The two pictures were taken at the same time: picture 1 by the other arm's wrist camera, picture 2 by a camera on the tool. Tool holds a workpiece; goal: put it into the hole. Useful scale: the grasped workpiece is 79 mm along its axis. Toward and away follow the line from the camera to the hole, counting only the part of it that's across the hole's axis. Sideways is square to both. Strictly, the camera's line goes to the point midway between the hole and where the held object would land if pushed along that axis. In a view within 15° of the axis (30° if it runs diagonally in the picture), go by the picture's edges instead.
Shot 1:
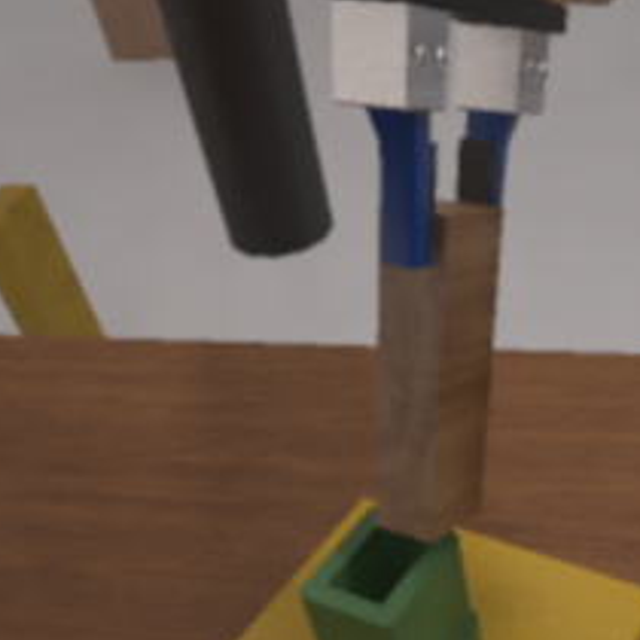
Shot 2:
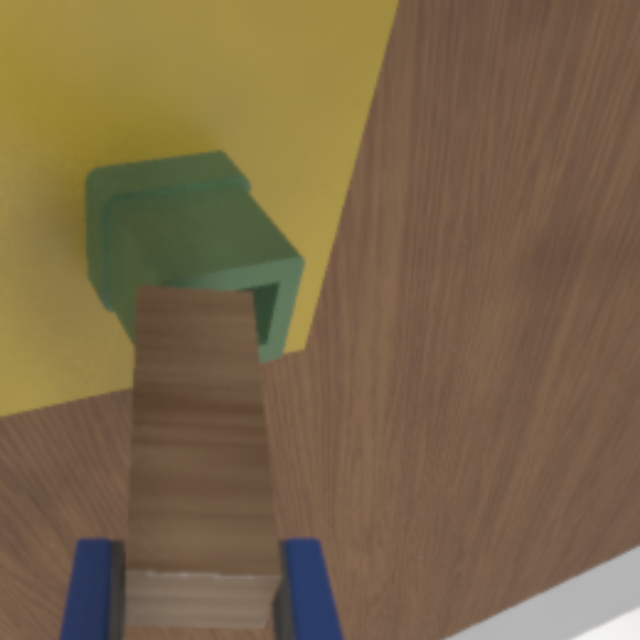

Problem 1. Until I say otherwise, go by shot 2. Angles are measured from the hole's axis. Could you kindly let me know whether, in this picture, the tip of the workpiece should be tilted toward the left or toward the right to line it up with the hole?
The tip should be tilted toward the left.

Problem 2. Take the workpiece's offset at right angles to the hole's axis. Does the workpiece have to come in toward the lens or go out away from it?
out

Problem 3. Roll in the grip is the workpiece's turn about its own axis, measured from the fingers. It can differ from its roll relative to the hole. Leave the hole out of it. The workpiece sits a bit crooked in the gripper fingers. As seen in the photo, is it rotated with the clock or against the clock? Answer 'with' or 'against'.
with

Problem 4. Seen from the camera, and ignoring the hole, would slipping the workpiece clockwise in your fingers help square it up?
No

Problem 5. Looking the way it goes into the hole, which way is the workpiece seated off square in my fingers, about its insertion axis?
Clockwise

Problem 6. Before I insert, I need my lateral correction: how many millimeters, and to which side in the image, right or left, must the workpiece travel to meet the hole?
7.0 mm, right

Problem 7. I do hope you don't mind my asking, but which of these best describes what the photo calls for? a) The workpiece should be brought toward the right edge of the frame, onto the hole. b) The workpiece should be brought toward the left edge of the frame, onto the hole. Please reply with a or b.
a

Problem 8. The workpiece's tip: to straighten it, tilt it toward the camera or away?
Toward, by 11°.
